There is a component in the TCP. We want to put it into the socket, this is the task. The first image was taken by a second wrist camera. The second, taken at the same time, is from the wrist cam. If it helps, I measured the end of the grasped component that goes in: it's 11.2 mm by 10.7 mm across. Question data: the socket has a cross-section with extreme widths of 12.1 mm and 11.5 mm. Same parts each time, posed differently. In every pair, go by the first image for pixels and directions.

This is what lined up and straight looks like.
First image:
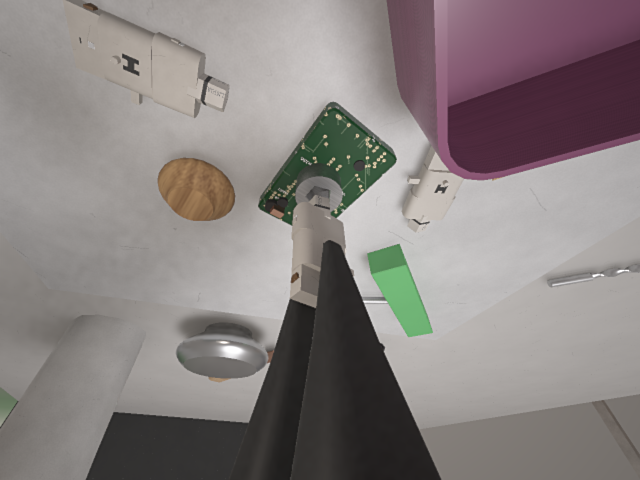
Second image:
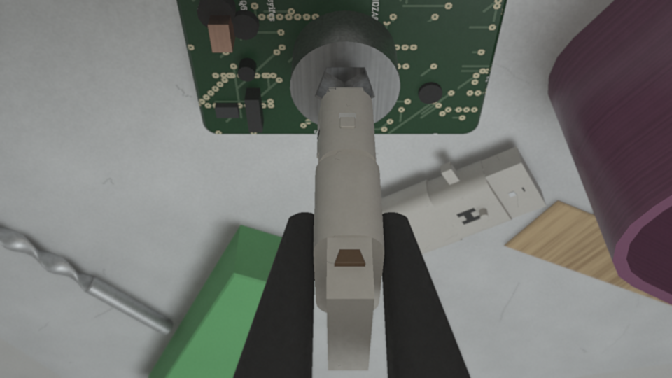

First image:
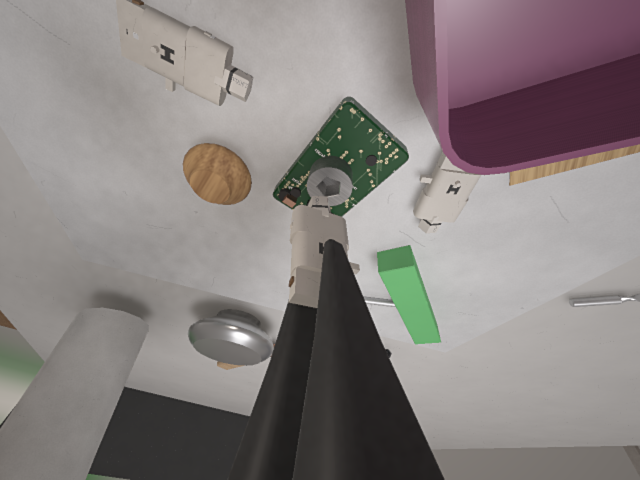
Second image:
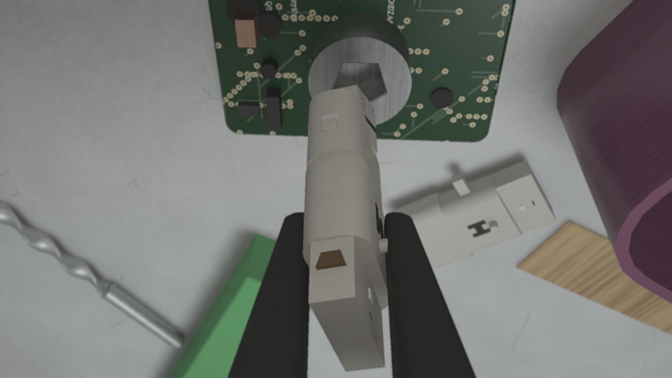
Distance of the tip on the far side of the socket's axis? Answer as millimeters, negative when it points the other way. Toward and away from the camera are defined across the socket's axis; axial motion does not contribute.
1
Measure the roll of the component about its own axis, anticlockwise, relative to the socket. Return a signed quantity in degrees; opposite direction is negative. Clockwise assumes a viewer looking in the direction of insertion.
14
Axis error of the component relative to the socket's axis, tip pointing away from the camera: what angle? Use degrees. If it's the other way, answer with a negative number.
0
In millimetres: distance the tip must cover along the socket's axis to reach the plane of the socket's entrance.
13 mm

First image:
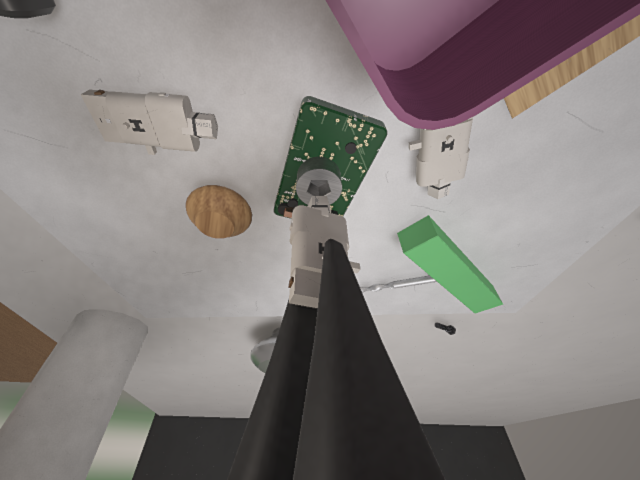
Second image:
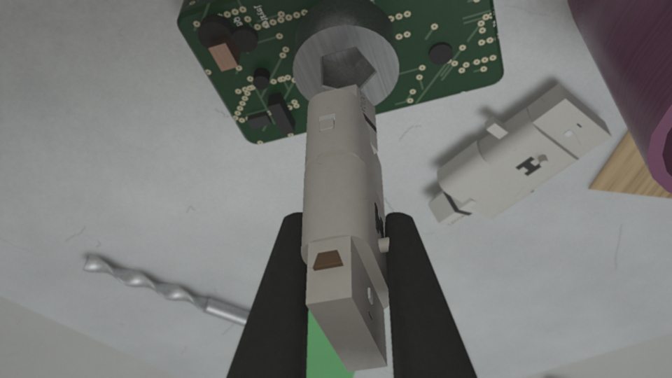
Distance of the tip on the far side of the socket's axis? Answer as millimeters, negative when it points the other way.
0
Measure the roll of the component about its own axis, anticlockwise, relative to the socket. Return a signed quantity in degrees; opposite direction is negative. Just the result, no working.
-2
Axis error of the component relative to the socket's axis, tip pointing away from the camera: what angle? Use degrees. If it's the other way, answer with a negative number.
0
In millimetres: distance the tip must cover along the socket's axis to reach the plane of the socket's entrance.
11 mm

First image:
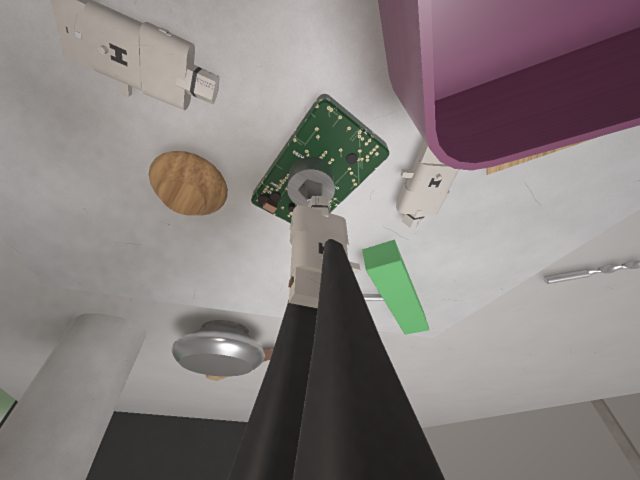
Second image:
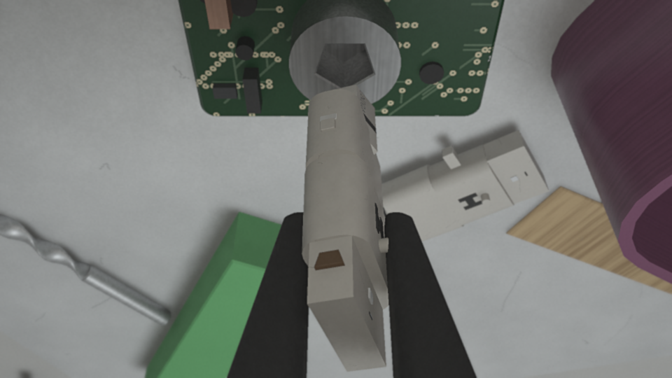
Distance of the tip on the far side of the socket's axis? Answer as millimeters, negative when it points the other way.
3
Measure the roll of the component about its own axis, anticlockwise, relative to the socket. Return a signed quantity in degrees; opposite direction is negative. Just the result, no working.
16
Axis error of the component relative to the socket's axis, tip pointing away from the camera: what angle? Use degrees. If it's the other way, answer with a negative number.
0
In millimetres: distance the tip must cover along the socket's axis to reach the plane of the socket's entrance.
7 mm

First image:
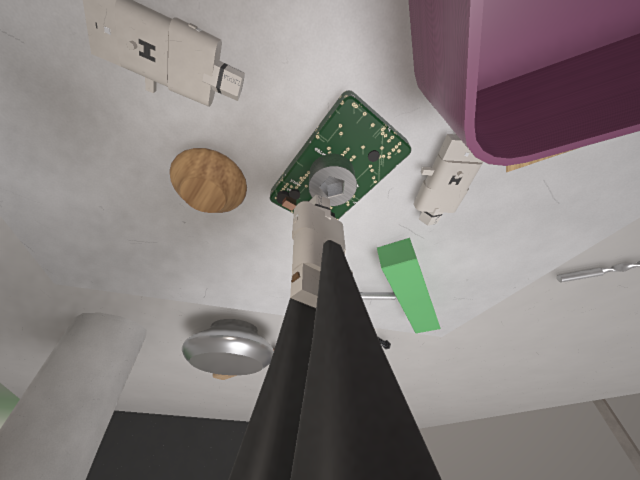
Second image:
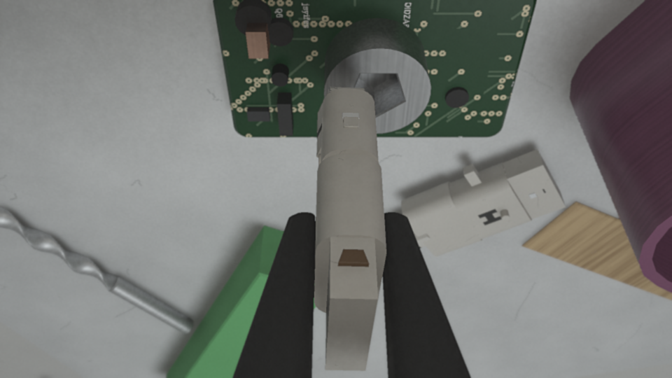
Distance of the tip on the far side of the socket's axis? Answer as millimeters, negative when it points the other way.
3
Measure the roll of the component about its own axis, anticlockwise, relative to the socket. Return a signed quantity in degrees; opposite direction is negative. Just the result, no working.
-2
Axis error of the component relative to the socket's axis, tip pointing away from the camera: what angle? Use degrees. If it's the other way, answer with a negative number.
0
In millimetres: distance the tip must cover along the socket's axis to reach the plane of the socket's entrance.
8 mm
